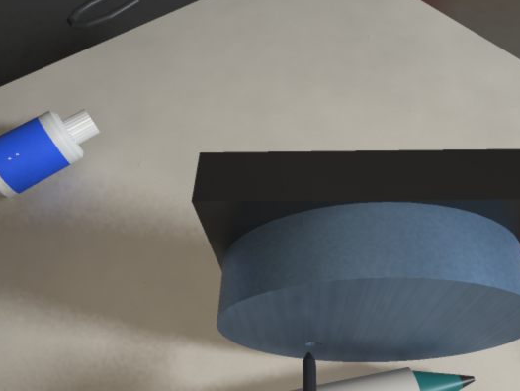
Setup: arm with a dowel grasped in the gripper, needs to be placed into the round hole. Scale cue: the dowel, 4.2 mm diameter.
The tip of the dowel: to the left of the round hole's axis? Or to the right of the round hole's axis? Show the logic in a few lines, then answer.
Tip at (308, 352), round hole at (314, 344)
Gap along the axis ≈ 2.8 mm
Pushed straight in, it lands at (308, 343)
Its miss has a component of 5.2 px to the left
Scale that way ≈ 3.14 px/mm
Offset = 5.2 / 3.14 = 1.7 mm
Answer: Left
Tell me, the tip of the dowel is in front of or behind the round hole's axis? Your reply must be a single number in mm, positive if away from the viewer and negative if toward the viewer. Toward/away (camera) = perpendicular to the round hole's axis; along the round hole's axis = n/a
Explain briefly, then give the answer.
Tip at (308, 352), round hole at (314, 344)
Gap along the axis ≈ 2.8 mm
Pushed straight in, it lands at (308, 343)
Its miss has a component of 1.0 px toward the viewer
Scale that way ≈ 0.72 px/mm
Offset = 1.0 / 0.72 = 1.4 mm
Answer: -1.4
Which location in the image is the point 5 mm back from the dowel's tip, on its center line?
(309, 370)
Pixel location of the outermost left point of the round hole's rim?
(307, 344)
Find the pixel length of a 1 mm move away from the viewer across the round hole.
0.7
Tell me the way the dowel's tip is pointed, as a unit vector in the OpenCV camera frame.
[0.02, -0.74, 0.67]
